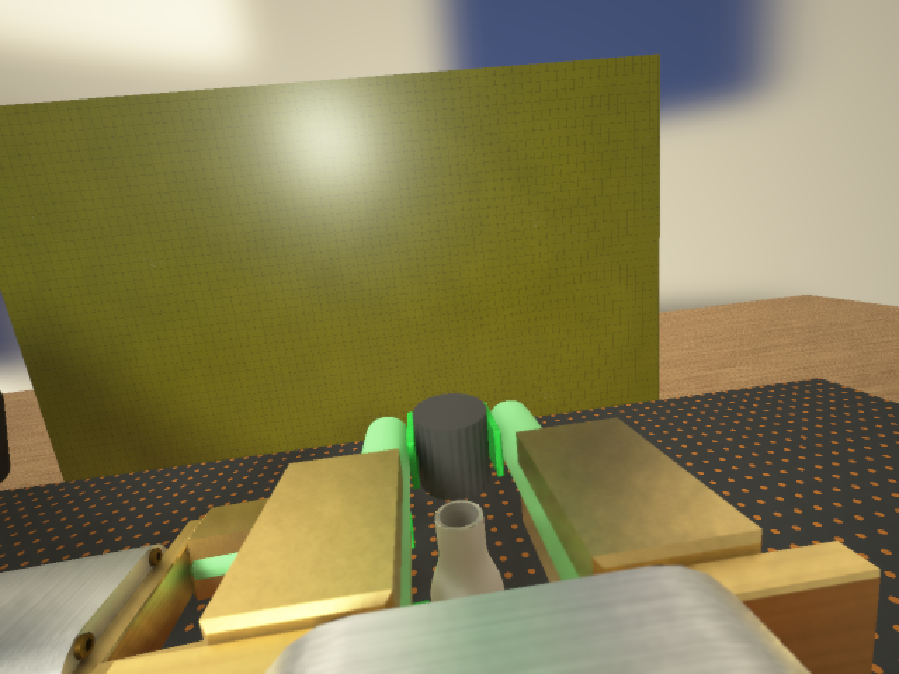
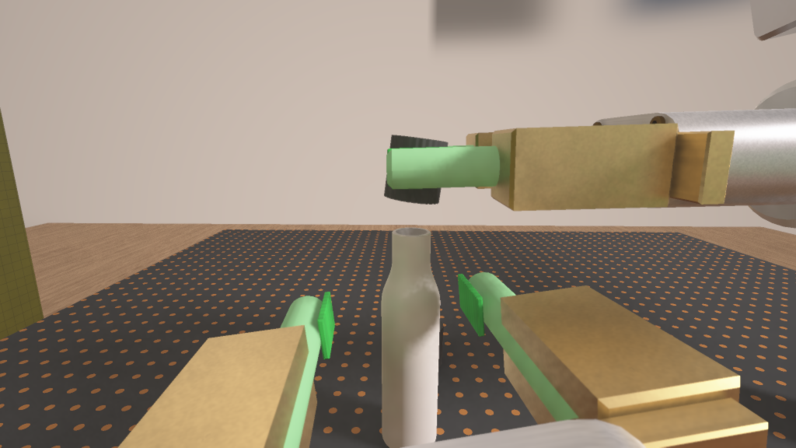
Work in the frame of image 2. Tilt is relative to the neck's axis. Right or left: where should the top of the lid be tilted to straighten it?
left
